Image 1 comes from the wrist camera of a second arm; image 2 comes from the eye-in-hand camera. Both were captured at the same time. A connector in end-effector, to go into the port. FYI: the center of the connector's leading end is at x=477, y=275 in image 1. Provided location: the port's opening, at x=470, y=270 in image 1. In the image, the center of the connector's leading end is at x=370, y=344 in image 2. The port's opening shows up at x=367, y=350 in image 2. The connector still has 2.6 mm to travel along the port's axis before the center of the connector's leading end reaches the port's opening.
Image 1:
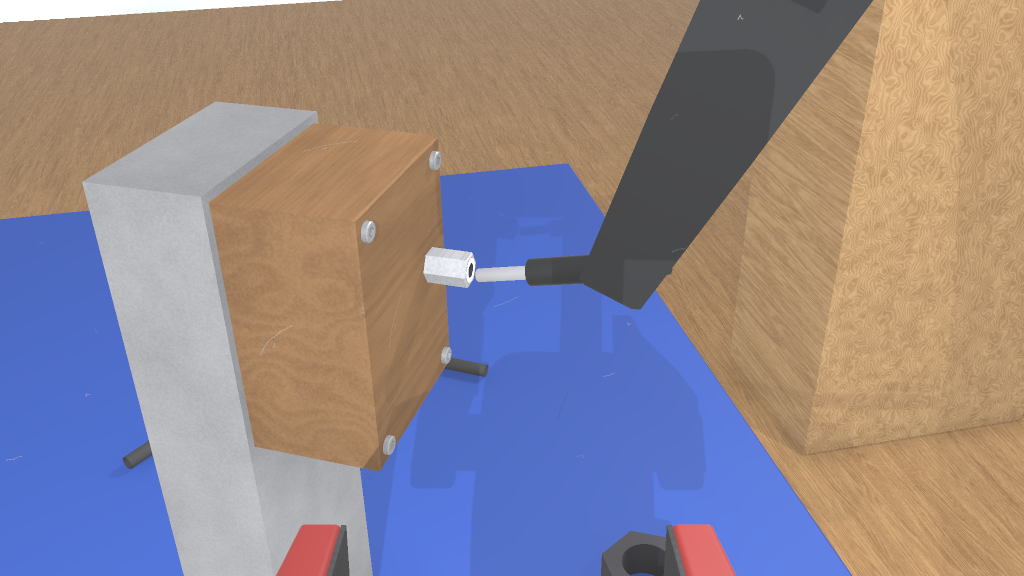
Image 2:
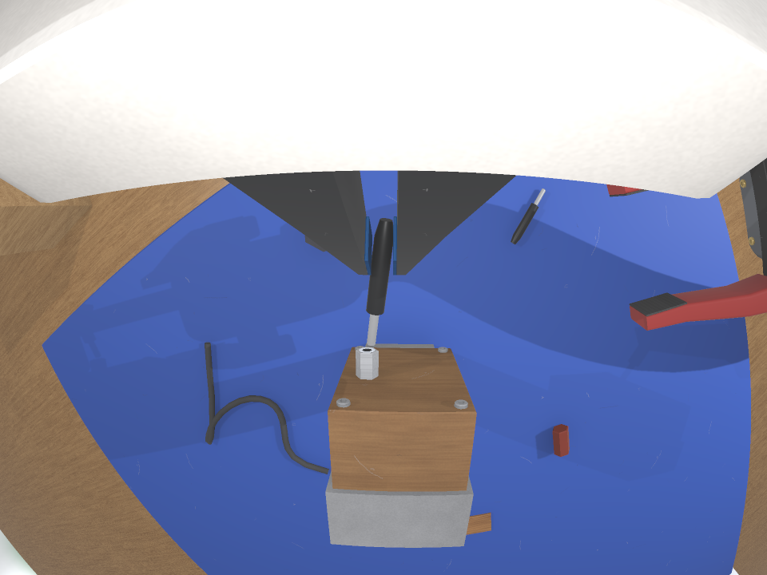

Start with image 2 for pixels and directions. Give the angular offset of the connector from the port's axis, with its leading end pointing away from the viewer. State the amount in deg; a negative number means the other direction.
16

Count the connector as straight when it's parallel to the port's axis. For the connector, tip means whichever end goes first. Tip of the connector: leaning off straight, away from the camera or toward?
Away
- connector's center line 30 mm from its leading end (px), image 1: x=569, y=270
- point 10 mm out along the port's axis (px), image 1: x=502, y=274
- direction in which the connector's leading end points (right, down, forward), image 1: [-0.88, 0.04, 0.48]
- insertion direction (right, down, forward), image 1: [-0.96, -0.14, 0.26]
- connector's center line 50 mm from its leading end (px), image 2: x=383, y=241
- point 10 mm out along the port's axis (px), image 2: x=366, y=329
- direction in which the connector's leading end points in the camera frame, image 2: [-0.11, 0.89, 0.43]
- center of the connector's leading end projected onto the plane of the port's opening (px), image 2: x=370, y=349
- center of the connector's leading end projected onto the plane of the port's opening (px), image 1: x=468, y=274
